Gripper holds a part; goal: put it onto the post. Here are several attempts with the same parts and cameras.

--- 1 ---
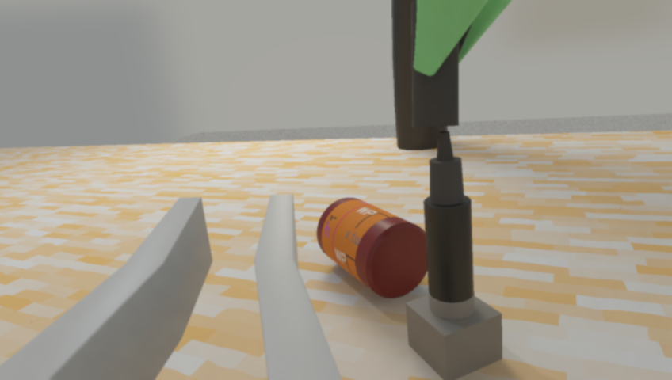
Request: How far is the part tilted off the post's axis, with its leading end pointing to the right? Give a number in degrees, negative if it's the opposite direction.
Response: -2
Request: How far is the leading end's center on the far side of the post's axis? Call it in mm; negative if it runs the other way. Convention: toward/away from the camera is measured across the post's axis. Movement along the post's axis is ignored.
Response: +0.8
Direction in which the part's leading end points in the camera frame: [0.03, 0.99, 0.12]

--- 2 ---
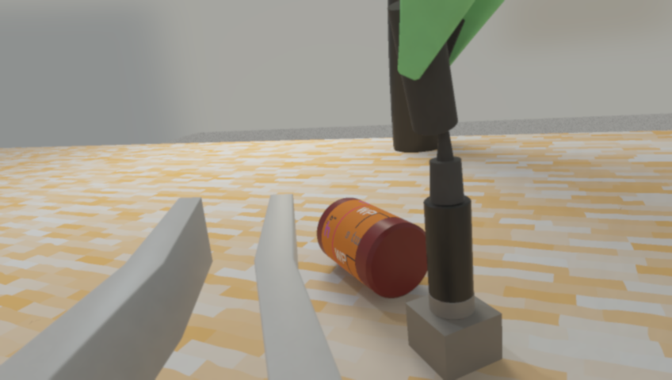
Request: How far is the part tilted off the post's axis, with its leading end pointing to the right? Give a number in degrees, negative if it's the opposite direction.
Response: +6
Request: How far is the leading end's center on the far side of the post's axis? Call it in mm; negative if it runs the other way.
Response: +0.9
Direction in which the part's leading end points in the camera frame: [0.27, 0.82, 0.50]

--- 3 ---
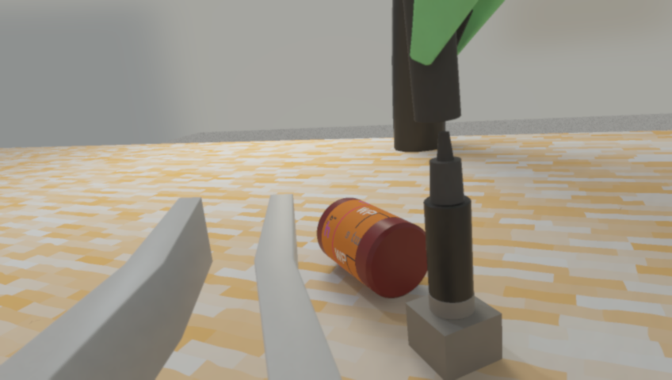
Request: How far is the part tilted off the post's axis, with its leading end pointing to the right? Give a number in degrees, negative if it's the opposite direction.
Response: +2
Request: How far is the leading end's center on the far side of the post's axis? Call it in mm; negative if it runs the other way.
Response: -1.2
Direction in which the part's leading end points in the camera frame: [0.15, 0.95, 0.29]

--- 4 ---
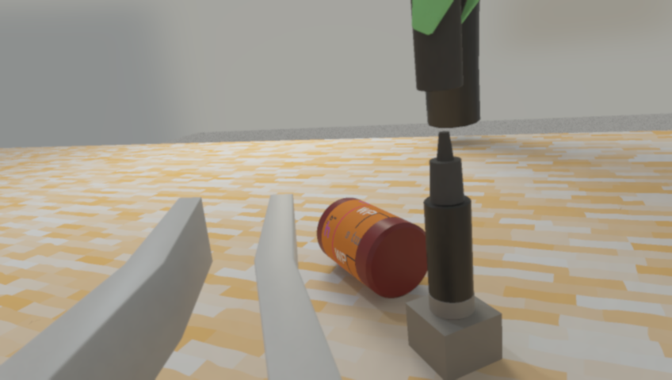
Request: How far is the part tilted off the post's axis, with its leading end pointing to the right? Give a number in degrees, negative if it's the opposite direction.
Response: 0
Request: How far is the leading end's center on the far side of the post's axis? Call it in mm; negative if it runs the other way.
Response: +3.2
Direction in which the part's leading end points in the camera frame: [0.13, 0.93, 0.35]

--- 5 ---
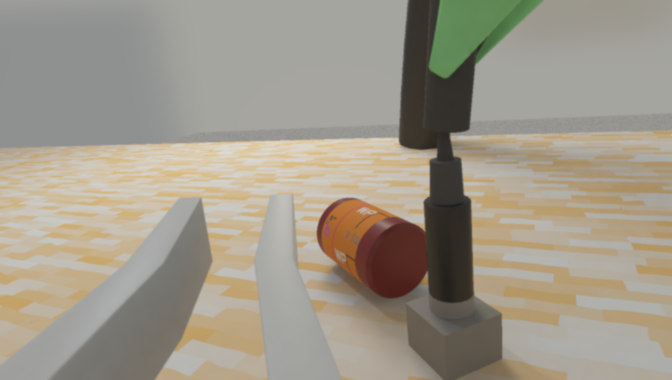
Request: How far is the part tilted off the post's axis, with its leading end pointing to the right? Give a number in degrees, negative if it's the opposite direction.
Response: -6
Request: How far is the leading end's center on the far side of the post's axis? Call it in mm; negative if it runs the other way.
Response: +1.3
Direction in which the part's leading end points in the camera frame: [0.01, 0.94, 0.33]
